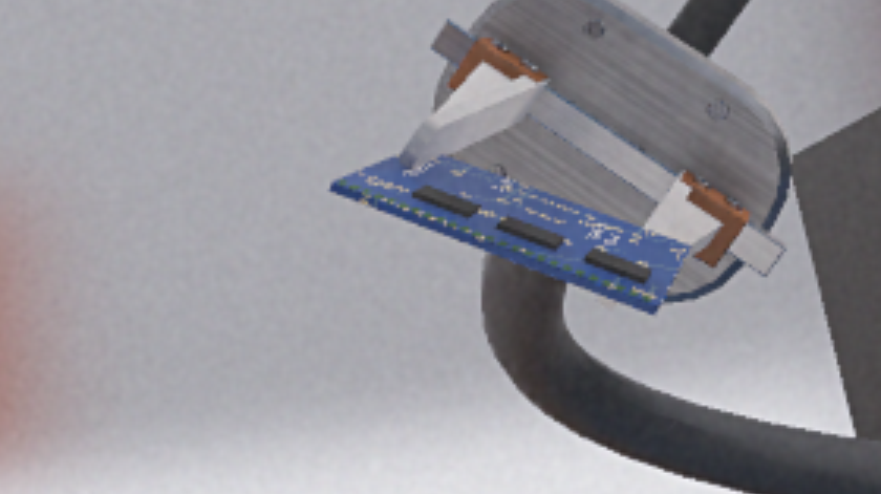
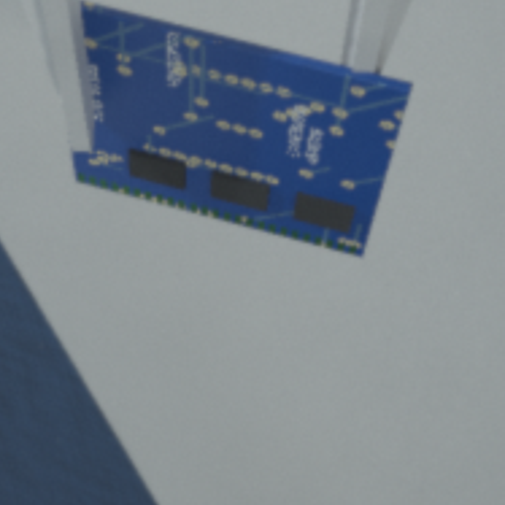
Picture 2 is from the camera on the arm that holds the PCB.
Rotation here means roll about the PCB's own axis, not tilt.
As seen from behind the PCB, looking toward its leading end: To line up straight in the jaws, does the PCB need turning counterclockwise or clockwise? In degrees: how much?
Counterclockwise, 15°
